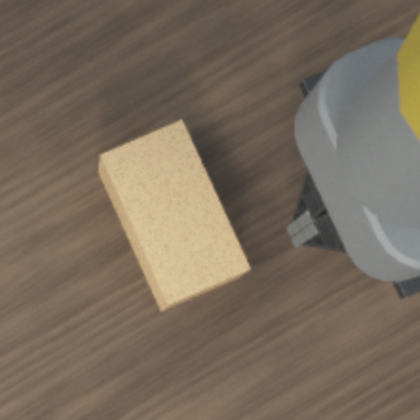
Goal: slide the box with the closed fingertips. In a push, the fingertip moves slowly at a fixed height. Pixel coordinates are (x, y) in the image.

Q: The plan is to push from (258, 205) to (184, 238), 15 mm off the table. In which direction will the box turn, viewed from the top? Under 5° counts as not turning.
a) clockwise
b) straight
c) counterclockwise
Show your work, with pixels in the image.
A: In the image, it goes mostly left.
The center of mass is at (171, 218).
The push's line passes below the center of mass.
Pushing left, below the center of mass, turns it clockwise.
Answer: a
